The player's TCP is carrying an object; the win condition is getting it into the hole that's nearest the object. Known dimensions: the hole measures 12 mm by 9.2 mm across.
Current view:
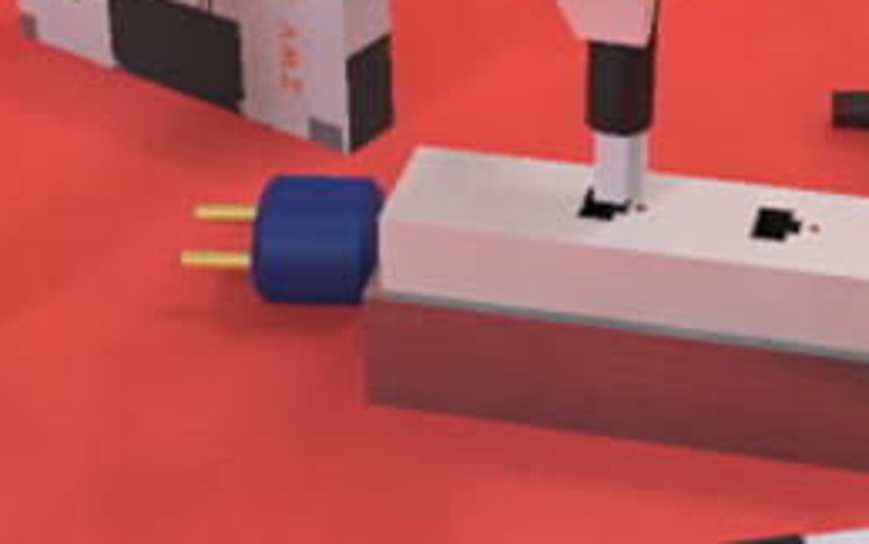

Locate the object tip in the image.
(616, 191)

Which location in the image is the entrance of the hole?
(600, 204)

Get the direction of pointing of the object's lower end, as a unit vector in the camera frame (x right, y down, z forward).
[-0.02, 0.94, 0.34]

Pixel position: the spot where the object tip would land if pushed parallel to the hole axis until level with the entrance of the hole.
(616, 199)

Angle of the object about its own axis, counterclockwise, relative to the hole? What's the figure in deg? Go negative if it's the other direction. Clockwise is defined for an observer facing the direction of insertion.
-3

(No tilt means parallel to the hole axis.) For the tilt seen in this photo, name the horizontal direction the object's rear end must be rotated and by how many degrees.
Left, 2°

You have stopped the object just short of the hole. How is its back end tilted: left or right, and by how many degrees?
Right, 2°

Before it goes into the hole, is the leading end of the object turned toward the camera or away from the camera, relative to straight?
toward

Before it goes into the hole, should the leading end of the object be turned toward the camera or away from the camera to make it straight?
away

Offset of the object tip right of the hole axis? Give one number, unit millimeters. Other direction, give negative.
3.2
